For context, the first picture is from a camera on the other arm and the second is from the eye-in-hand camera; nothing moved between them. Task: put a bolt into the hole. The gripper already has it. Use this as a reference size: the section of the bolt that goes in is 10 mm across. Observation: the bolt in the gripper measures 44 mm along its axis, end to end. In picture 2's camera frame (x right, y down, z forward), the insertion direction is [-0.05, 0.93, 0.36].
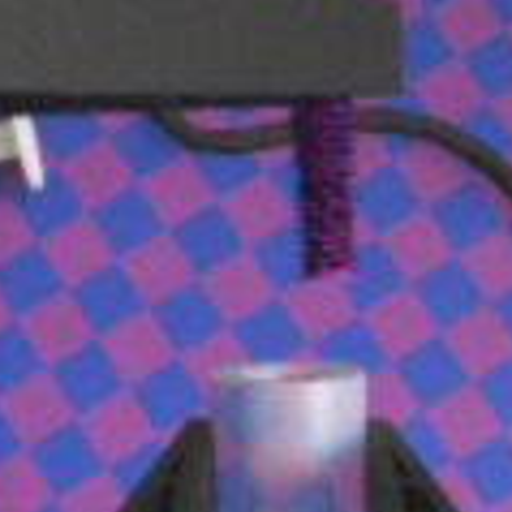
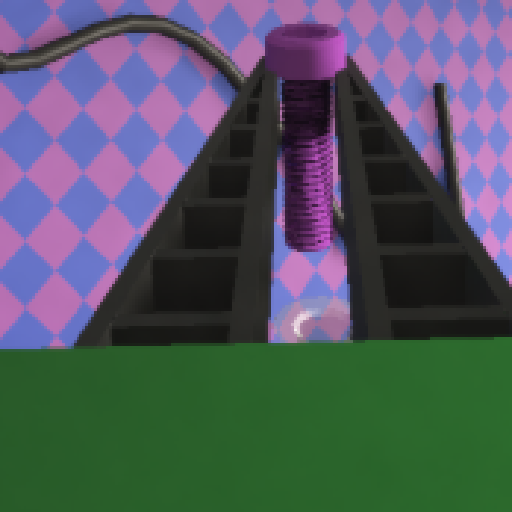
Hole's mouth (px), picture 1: (285, 371)
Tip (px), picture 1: (329, 279)
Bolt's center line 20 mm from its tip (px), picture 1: (322, 133)
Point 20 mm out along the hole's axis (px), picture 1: (281, 219)
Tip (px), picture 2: (308, 241)
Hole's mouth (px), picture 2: (325, 325)
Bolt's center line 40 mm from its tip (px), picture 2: (305, 53)
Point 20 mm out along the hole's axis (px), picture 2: (330, 235)
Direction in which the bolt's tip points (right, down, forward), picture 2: [0.01, 0.94, 0.33]
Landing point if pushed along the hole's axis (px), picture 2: (306, 288)
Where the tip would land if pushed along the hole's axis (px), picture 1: (330, 358)
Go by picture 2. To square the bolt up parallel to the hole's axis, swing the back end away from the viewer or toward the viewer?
Toward
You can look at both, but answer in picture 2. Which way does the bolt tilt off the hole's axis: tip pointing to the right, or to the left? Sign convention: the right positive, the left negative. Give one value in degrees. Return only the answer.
3
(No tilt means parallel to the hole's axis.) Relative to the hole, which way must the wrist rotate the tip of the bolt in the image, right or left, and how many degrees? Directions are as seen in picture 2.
Left, 3 degrees
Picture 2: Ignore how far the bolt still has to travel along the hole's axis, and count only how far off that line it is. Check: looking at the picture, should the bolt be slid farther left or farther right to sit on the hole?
Farther right
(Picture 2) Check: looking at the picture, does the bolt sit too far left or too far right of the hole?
Too far left
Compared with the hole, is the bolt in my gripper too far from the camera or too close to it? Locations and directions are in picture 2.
It's too far from the camera.
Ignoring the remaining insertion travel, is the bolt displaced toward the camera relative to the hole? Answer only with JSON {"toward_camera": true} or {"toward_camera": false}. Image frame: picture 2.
{"toward_camera": false}
